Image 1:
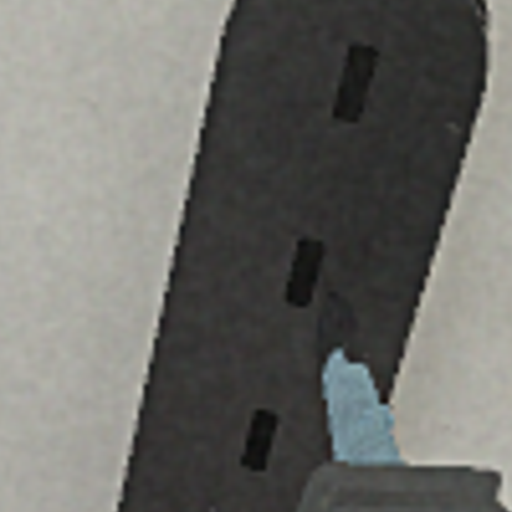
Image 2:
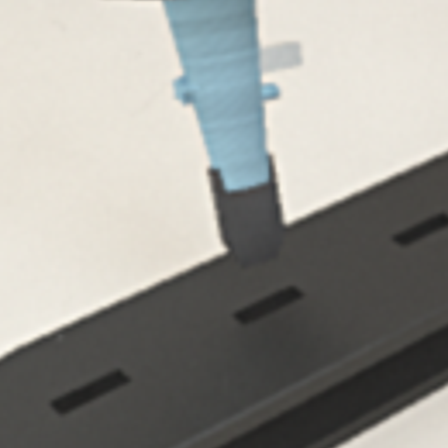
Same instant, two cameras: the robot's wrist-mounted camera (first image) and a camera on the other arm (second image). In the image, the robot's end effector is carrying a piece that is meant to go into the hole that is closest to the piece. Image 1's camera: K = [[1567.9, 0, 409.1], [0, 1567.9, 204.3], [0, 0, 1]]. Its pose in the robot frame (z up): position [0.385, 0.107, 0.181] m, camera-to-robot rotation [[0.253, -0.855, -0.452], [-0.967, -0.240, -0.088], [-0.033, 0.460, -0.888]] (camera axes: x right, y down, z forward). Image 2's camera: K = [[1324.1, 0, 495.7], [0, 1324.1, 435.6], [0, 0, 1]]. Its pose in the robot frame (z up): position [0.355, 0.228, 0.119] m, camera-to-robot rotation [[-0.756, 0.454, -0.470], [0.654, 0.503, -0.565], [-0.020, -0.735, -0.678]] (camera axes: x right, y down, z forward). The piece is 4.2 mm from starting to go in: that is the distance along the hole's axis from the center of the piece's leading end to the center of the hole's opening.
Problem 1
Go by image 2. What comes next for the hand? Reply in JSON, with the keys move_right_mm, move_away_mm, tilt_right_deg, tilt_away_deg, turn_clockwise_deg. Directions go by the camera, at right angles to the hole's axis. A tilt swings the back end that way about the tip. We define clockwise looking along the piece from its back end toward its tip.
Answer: {"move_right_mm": 0.4, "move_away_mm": -3.9, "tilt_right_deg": 1, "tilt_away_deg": -19, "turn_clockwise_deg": -1}

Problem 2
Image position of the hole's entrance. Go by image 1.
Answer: (304, 273)

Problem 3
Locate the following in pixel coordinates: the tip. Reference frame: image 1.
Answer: (327, 307)

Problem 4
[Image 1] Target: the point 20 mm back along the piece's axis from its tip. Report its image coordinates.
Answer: (358, 427)

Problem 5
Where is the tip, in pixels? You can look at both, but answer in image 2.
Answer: (258, 262)

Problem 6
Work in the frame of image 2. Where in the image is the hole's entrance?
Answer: (268, 304)

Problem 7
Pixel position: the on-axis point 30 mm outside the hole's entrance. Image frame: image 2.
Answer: (233, 99)

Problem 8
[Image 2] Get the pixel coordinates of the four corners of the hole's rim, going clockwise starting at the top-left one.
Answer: (230, 314), (292, 284), (307, 295), (244, 326)

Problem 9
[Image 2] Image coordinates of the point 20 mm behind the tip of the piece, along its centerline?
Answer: (230, 110)

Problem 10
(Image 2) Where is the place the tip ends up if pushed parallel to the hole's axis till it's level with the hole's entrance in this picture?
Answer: (263, 288)

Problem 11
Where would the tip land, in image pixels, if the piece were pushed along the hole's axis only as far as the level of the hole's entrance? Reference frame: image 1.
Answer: (329, 290)

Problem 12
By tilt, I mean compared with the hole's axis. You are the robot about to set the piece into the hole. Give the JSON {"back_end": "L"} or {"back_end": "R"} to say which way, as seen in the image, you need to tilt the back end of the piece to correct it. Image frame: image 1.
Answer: {"back_end": "L"}

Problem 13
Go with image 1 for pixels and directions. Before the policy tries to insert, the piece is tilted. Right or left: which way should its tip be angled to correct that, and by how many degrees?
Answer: Right, 16 degrees

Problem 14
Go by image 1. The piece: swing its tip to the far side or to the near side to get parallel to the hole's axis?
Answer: Far side

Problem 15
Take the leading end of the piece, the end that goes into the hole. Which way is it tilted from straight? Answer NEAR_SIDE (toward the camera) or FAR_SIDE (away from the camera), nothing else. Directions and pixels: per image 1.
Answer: NEAR_SIDE

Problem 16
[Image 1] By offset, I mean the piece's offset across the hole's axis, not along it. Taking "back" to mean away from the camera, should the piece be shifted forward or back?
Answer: forward

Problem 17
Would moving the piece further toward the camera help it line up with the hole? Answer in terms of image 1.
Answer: Yes
